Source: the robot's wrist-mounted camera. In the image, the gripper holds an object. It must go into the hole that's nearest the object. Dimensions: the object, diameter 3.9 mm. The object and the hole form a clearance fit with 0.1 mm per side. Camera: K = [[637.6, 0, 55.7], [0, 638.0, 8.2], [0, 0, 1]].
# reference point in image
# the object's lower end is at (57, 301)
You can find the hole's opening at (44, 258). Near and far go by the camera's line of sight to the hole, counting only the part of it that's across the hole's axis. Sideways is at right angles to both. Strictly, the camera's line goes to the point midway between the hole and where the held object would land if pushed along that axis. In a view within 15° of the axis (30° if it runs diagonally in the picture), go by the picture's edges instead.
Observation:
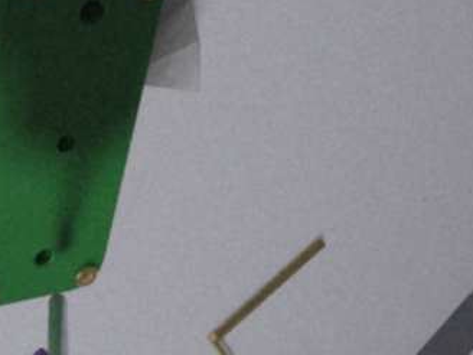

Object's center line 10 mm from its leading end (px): (57, 326)
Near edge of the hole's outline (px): (40, 252)
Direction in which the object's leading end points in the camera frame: [0.00, 0.01, 1.00]
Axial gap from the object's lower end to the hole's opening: 10.7 mm
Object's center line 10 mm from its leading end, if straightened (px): (80, 340)
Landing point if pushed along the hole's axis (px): (37, 265)
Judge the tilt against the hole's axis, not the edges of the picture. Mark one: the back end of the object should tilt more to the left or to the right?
right
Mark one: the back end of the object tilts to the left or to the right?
left
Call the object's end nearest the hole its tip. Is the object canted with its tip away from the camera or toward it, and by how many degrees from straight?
Tip away from the camera, 31°
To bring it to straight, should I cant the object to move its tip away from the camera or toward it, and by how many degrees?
Tip toward the camera, 31°
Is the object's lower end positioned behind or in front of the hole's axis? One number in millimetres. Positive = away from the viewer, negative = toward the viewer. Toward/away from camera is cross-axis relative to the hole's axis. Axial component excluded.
0.5
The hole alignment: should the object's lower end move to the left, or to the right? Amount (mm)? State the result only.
2.0 mm right
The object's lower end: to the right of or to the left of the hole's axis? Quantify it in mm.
2.0 mm left
